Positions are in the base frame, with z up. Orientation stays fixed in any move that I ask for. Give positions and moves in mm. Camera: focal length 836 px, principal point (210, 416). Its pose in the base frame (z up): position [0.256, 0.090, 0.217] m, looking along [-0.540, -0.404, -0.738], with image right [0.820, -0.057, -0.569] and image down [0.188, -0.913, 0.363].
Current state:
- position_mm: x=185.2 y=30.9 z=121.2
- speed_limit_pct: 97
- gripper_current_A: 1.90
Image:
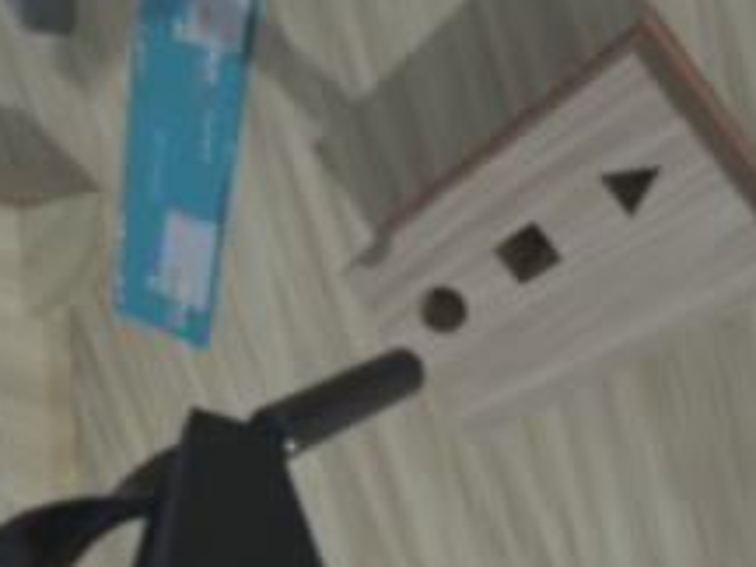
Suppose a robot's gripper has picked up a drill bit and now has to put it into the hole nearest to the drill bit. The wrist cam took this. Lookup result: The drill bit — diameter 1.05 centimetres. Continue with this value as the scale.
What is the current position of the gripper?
x=185.2 y=30.9 z=121.2
